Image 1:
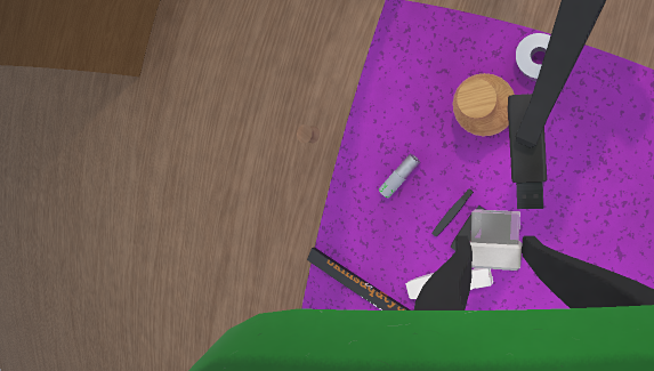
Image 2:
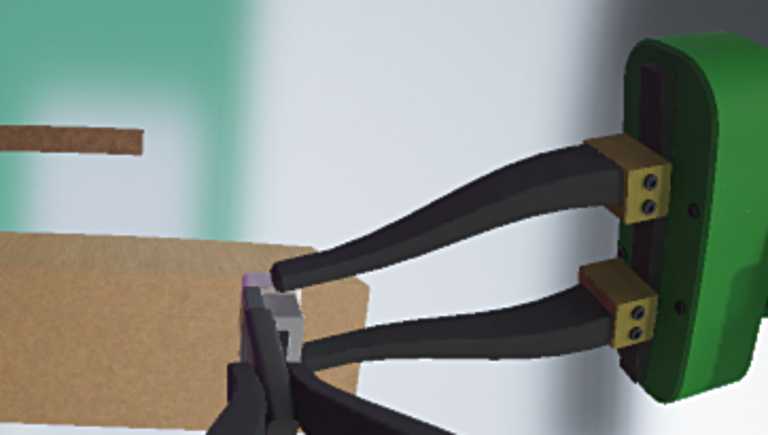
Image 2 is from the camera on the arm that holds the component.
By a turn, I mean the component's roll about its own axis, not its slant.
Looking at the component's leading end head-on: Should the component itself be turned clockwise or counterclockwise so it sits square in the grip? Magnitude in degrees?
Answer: Clockwise, 2 deg
